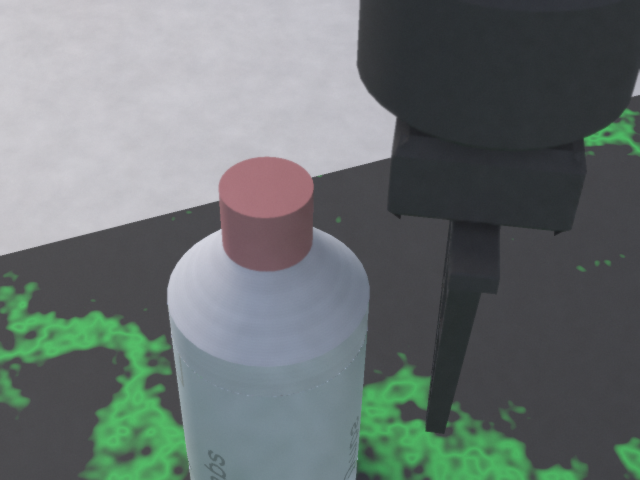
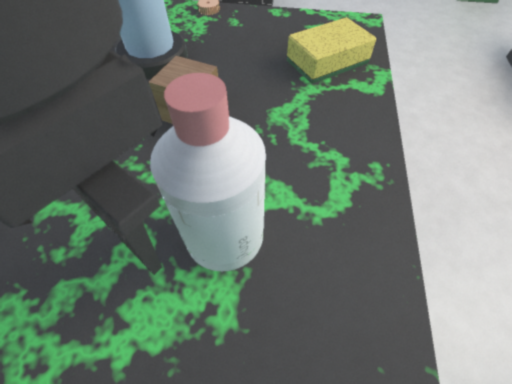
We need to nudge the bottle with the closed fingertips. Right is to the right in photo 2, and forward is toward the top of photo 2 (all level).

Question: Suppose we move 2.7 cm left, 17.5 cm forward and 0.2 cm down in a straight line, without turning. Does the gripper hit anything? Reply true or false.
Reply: true
